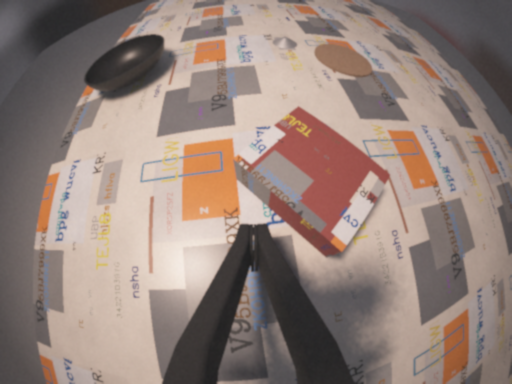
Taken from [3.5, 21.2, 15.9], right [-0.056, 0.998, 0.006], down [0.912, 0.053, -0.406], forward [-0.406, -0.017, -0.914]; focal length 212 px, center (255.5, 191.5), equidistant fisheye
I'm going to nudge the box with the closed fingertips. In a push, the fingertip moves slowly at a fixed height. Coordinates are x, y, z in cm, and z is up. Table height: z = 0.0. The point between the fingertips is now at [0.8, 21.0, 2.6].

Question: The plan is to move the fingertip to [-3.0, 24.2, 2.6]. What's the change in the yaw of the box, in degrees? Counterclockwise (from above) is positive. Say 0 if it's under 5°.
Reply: 0
